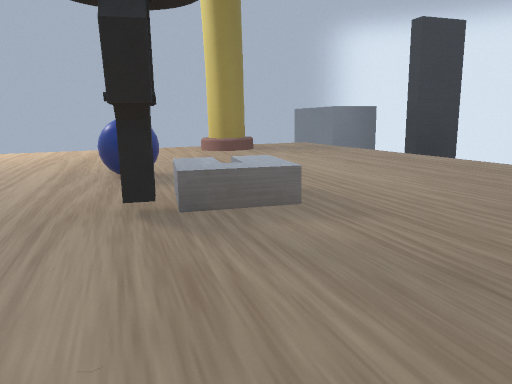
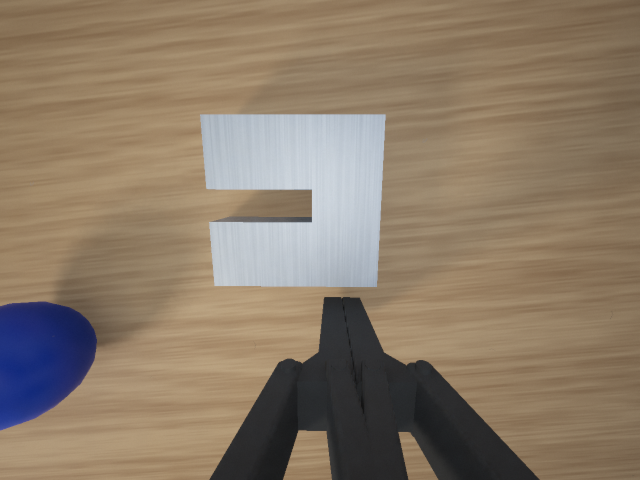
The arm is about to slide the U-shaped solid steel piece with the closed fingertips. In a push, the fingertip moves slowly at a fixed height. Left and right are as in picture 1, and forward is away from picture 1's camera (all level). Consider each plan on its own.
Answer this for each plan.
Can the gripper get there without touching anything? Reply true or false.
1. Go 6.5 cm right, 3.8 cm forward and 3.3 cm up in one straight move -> false
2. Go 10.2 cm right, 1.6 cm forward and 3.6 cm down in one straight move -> false
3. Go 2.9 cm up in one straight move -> true
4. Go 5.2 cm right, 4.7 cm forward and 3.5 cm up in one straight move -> false
